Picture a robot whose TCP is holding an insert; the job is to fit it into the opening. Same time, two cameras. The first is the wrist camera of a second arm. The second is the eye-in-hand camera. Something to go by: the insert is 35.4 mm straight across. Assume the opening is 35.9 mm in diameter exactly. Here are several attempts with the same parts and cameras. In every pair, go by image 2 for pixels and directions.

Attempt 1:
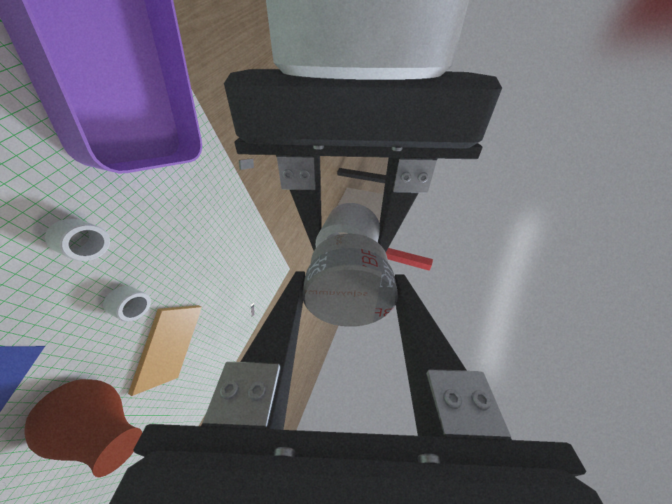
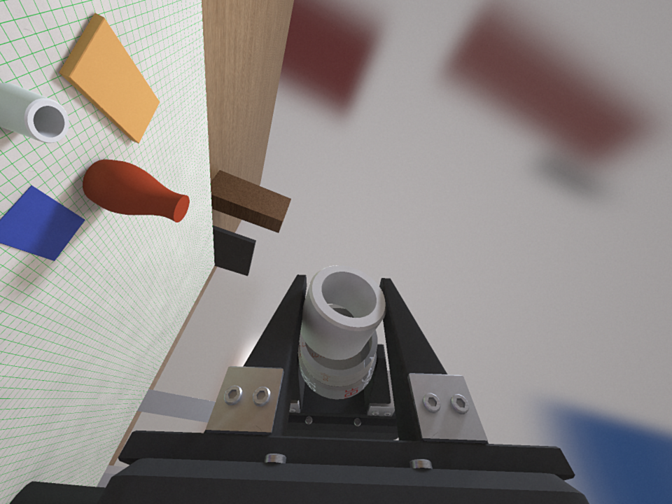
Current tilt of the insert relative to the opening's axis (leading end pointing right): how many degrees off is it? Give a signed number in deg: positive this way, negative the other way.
-14
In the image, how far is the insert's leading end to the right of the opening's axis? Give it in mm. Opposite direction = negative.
-3
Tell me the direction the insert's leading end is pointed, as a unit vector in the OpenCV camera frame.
[-0.27, 0.74, 0.61]

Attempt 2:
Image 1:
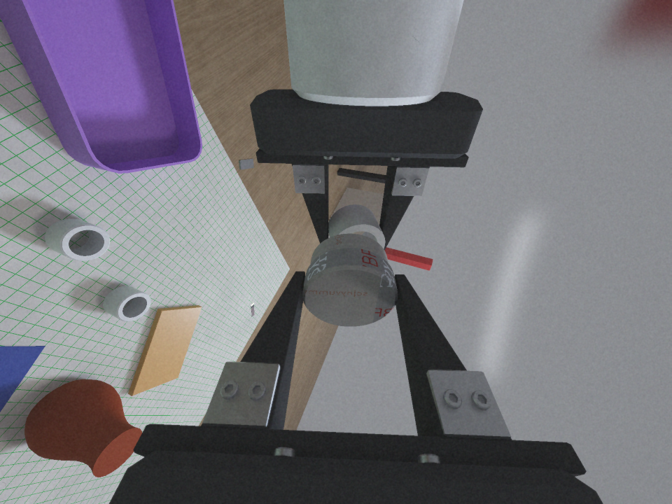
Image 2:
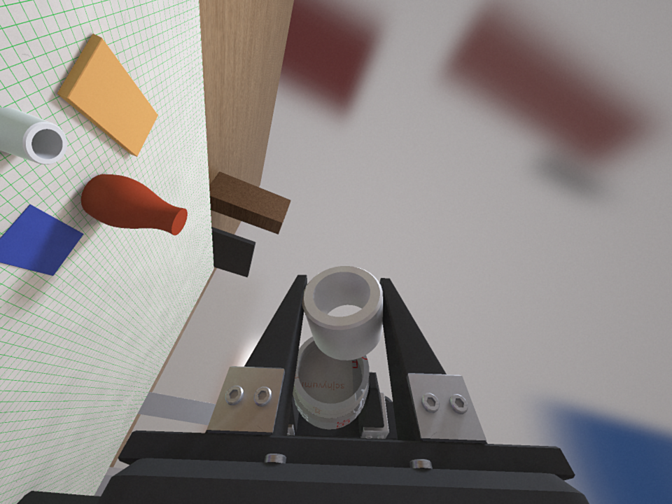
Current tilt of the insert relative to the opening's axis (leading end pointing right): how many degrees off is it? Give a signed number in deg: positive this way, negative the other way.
9
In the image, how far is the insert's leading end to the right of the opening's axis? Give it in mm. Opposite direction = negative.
6
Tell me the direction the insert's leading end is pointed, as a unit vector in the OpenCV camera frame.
[0.13, 0.77, 0.62]

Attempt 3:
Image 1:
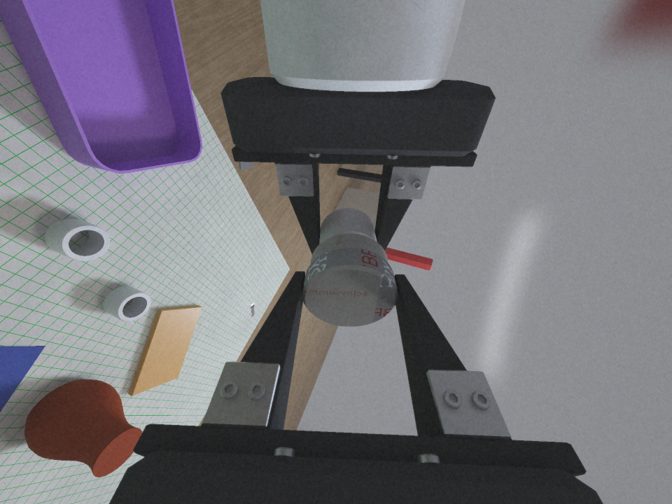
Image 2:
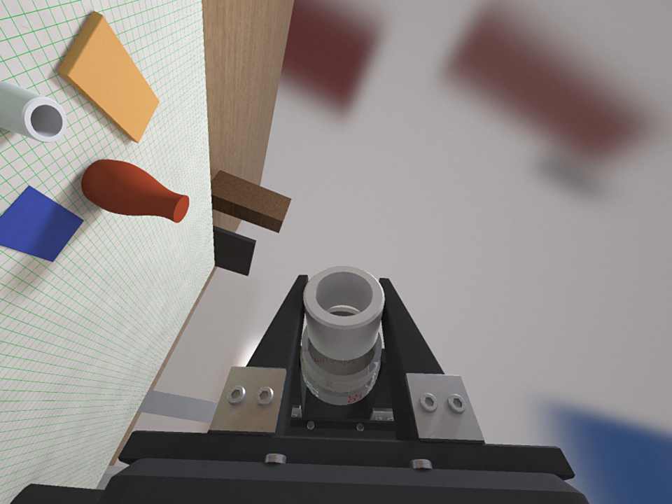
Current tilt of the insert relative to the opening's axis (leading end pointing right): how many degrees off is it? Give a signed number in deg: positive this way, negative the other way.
2
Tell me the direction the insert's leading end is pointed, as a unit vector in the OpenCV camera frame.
[0.00, 0.78, 0.63]

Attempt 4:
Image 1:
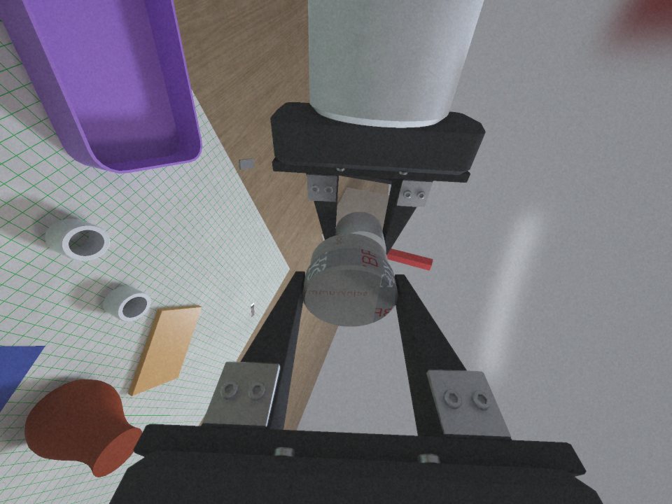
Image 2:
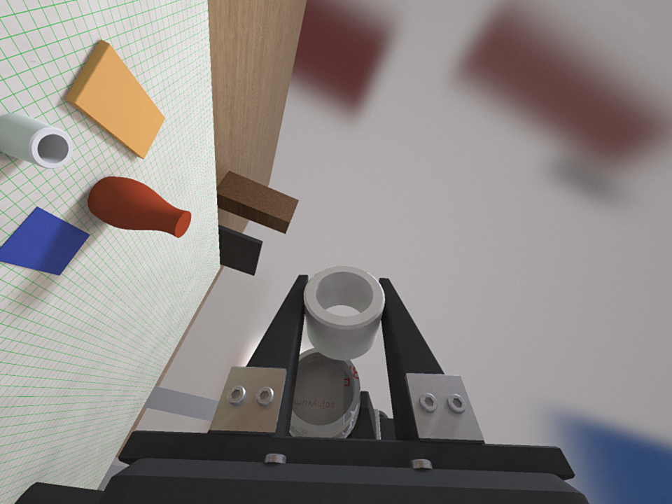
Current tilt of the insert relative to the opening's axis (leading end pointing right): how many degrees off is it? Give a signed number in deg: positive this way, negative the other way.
1
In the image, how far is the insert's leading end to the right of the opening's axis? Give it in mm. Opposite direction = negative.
9
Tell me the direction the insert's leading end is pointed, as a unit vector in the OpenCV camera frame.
[-0.02, 0.78, 0.63]

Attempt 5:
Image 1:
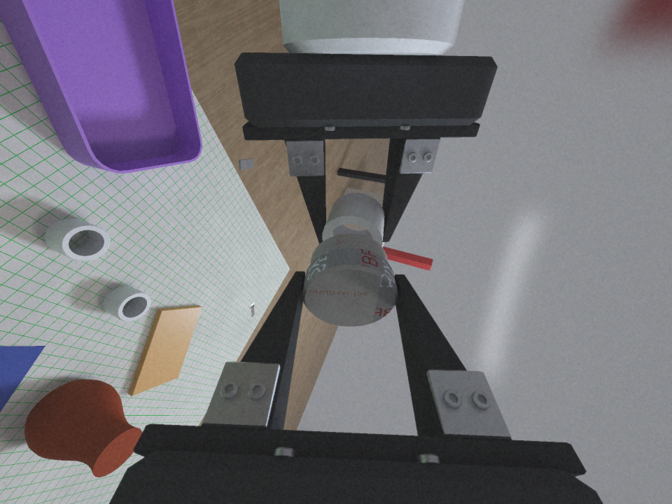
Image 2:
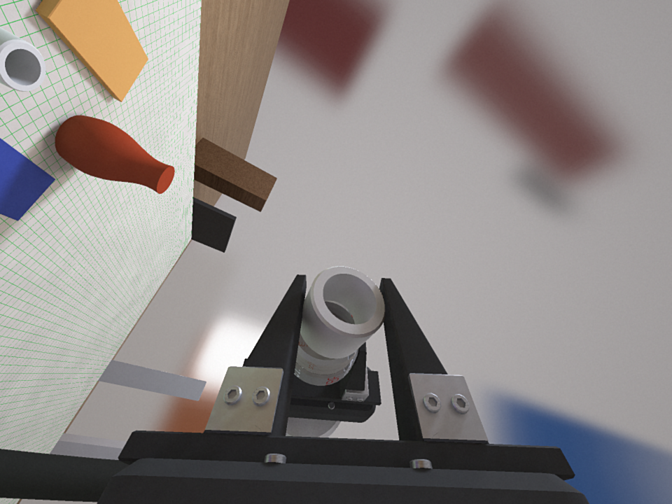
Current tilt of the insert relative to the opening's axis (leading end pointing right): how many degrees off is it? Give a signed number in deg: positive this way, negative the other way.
-10
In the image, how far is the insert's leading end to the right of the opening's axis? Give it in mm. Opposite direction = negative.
2
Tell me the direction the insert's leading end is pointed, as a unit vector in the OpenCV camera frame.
[-0.32, 0.65, 0.69]

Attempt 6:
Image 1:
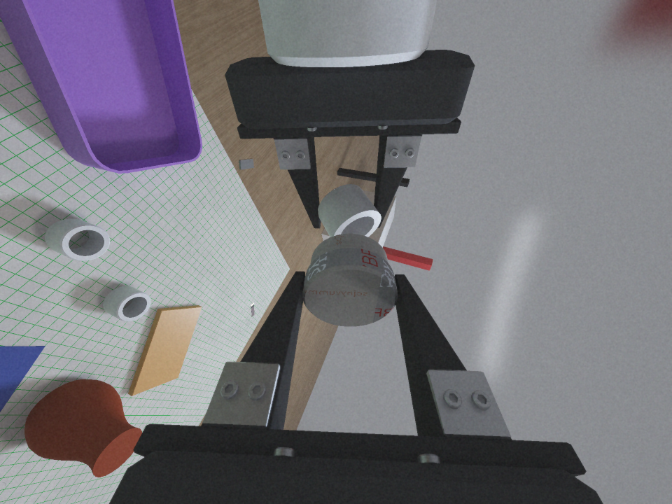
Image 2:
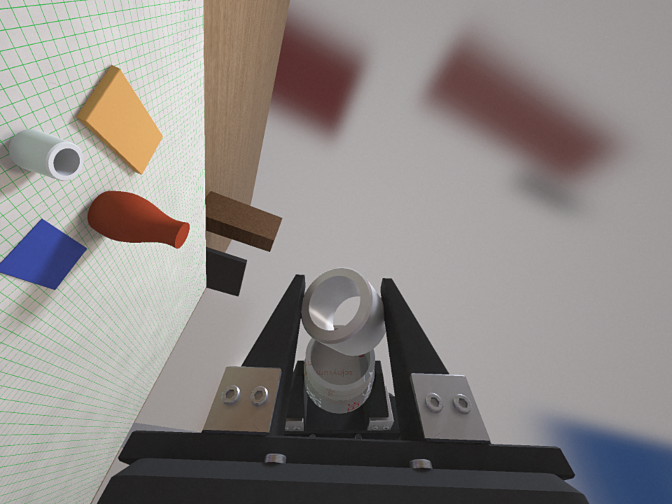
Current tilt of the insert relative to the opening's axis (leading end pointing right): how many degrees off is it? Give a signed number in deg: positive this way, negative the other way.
25
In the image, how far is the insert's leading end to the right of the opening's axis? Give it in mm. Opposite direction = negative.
6
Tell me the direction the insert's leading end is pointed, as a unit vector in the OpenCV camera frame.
[0.43, 0.53, 0.73]
